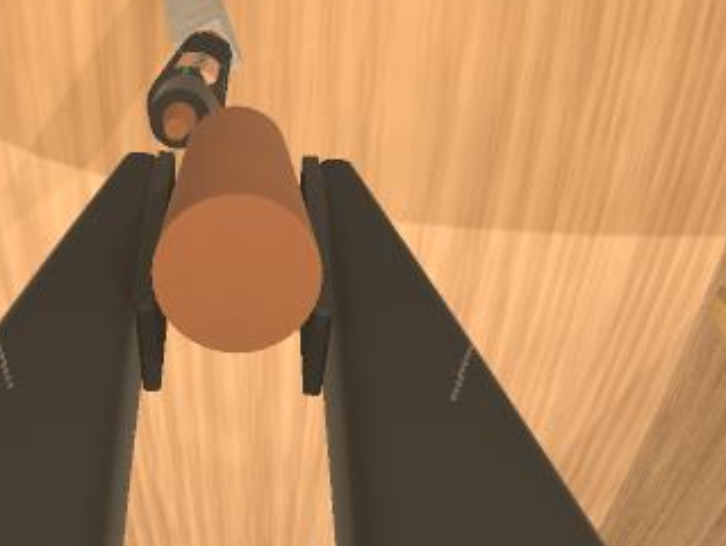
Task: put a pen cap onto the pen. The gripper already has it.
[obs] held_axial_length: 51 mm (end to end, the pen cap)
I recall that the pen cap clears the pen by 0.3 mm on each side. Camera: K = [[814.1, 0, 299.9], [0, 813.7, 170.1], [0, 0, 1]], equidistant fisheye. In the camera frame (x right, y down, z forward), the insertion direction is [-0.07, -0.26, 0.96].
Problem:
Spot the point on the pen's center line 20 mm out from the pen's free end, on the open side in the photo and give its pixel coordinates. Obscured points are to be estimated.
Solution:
[163, 159]
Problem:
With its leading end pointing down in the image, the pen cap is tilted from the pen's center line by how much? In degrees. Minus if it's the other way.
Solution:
1.6
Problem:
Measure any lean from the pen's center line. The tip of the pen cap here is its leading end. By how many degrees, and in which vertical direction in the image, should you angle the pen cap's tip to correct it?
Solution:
1.6° up
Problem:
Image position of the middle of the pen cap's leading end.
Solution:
[236, 155]
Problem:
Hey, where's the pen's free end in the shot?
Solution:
[175, 129]
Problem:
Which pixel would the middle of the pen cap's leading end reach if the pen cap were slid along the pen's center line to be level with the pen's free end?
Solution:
[237, 142]
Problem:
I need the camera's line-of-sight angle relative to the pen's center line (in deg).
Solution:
12.9°
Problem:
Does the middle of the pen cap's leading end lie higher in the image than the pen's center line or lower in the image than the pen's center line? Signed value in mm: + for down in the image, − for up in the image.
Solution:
2.2
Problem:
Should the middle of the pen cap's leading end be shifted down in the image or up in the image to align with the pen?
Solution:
Up
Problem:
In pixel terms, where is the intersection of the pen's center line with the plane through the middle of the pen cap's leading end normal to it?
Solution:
[170, 142]
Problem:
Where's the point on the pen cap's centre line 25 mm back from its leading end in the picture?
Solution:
[236, 199]
